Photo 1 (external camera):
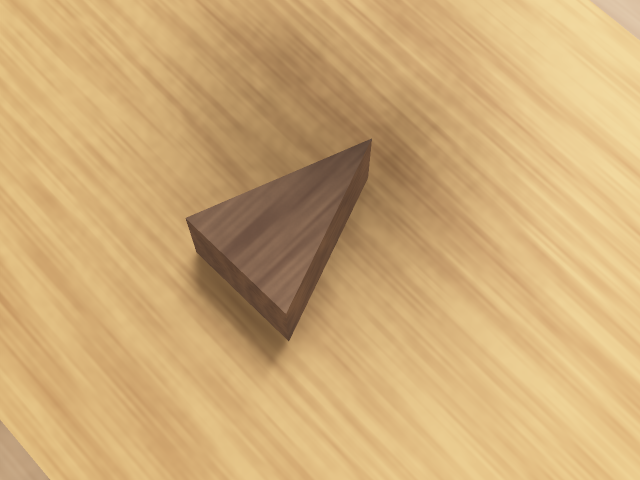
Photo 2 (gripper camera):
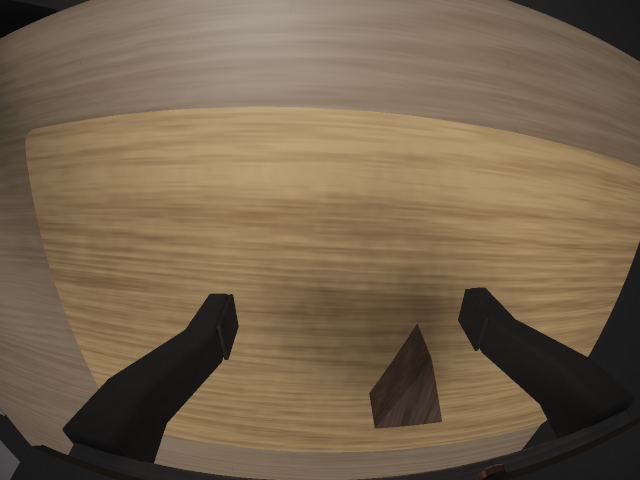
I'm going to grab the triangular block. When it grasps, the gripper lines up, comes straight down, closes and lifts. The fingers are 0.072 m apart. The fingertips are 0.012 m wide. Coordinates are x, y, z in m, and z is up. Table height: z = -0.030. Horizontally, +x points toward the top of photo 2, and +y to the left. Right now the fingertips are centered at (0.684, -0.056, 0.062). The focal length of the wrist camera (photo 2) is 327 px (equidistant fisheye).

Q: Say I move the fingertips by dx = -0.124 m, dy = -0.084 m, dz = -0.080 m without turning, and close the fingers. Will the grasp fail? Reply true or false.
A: true

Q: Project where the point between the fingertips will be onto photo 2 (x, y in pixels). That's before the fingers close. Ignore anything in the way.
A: (442, 376)

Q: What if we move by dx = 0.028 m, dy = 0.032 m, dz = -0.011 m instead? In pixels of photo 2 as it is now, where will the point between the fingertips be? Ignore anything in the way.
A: (245, 212)

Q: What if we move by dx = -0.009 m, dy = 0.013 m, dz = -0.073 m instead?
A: (313, 241)

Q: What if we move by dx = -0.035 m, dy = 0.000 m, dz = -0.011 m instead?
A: (345, 364)

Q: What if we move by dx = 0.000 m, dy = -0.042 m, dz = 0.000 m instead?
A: (477, 304)

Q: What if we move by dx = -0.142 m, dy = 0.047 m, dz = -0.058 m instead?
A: (267, 420)

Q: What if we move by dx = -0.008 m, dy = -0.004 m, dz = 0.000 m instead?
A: (363, 330)

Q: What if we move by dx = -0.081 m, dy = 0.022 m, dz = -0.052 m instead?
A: (298, 370)
